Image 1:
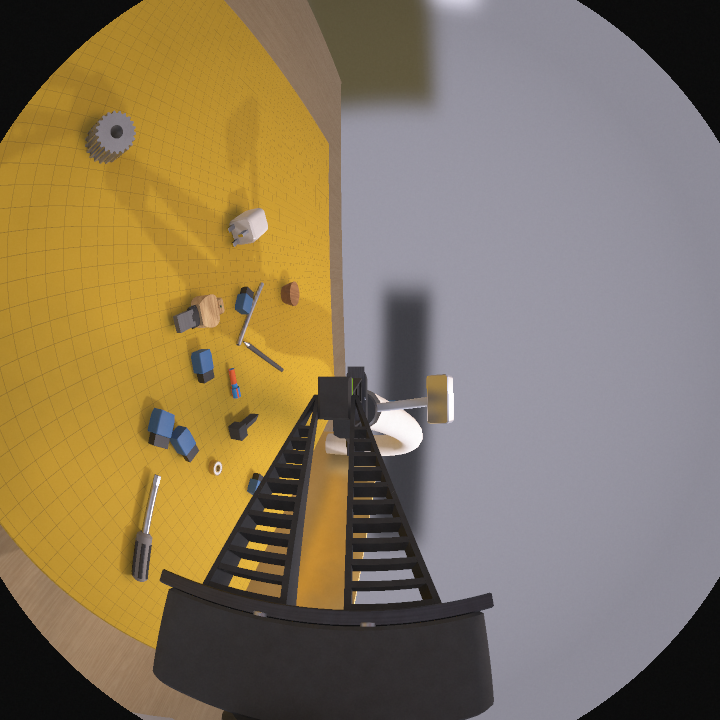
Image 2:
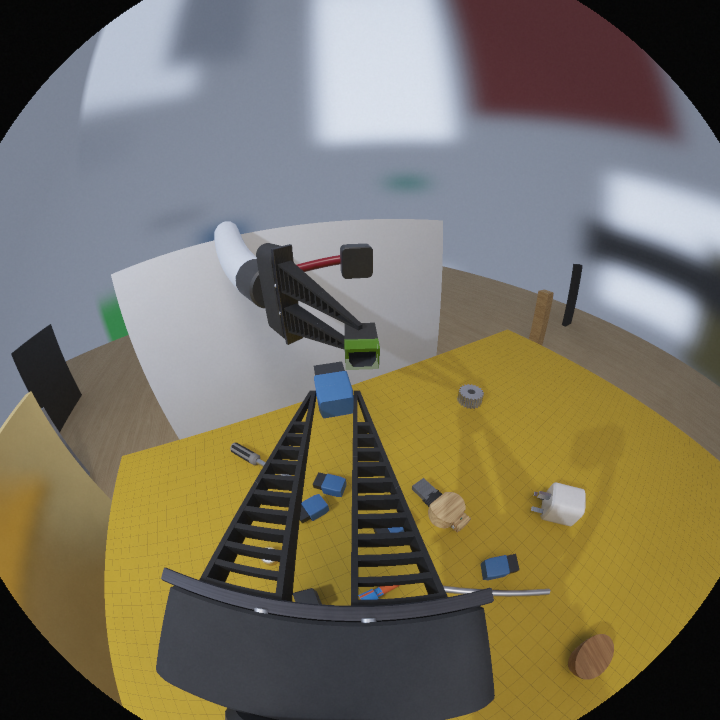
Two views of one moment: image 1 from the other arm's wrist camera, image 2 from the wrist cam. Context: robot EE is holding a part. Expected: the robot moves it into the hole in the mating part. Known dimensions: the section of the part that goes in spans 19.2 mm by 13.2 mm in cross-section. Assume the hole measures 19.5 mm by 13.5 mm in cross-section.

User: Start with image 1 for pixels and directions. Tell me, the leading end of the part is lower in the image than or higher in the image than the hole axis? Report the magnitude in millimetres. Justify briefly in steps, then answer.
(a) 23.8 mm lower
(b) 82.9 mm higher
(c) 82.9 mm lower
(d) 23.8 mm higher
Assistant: Tip at (341, 427), hole at (339, 396)
Gap along the axis ≈ 12.5 mm
Pushed straight in, it lands at (340, 429)
Its miss has a component of 33.3 px toward the bottom of the picture
Scale that way ≈ 1.4 px/mm
Offset = 33.3 / 1.4 = 23.8 mm
Answer: a
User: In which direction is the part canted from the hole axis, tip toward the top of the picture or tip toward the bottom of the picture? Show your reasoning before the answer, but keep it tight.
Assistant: Tip at (341, 427)
10 mm back along its center line: (342, 423)
If it were straight, that would be at (342, 425)
The difference has a component of 2.3 px toward the top of the picture
At about 1.24 px/mm, that's 2.3 / 1.24 = 1.9 mm
Its back end leans asin(1.9 / 10) = 11° that way, so its tip points toward the bottom of the picture
Answer: down
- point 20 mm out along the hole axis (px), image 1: (341, 395)
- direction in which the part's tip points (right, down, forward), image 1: [0.00, 0.08, -1.00]
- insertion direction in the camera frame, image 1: [0.00, -0.11, -0.99]
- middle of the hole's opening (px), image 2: (362, 359)
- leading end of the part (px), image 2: (328, 370)
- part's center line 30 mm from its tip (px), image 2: (336, 402)
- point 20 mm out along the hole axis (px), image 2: (364, 378)
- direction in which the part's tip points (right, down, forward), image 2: [-0.24, -0.59, 0.77]
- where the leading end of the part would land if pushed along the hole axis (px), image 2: (329, 359)
